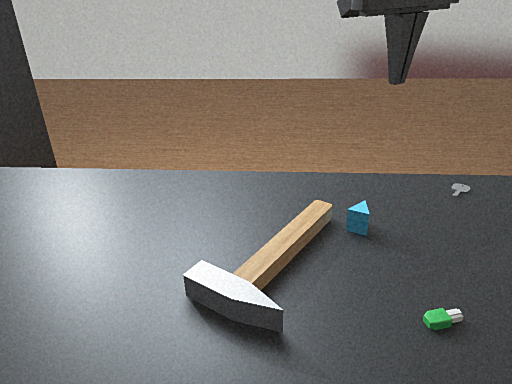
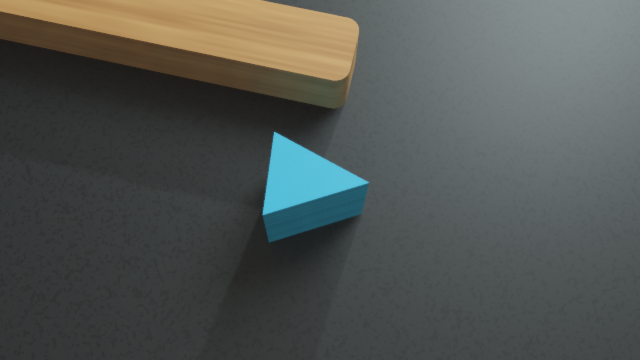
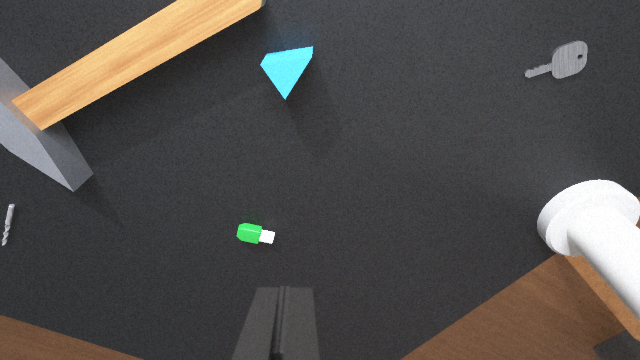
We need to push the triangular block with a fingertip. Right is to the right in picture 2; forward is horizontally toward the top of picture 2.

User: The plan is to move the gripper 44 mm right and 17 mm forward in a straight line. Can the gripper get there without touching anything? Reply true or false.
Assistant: true
